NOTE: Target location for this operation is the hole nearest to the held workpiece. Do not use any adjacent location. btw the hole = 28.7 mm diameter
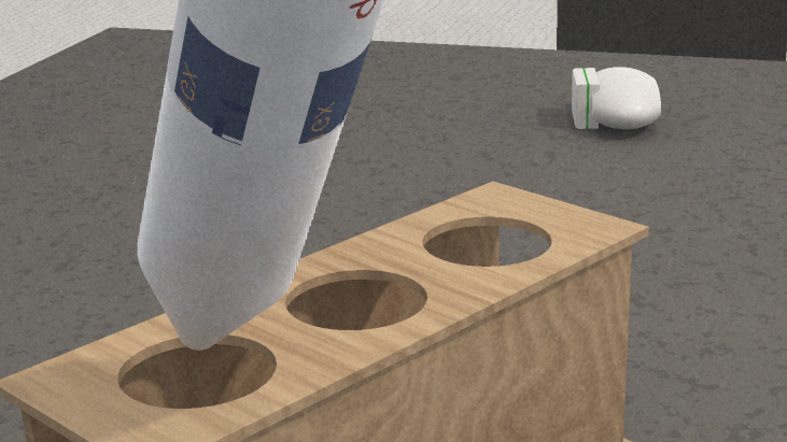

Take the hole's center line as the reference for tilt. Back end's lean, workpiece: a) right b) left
a

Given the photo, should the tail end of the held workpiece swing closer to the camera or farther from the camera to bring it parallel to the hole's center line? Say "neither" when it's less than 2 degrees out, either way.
farther

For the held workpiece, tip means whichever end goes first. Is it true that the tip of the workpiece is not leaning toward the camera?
Yes

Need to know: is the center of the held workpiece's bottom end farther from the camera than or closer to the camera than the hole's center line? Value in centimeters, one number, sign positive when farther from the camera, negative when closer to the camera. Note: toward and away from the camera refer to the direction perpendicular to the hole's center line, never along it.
-0.2

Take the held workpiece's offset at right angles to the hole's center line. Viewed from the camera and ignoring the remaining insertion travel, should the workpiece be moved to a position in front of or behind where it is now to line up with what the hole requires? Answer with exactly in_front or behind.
behind
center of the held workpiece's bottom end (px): x=197, y=335
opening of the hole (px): x=197, y=369
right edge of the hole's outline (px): x=276, y=360
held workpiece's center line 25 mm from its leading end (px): x=218, y=248
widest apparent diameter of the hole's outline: 159 px
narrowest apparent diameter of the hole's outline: 72 px
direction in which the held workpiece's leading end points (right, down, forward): [-0.27, 0.60, 0.75]
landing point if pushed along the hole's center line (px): x=201, y=374
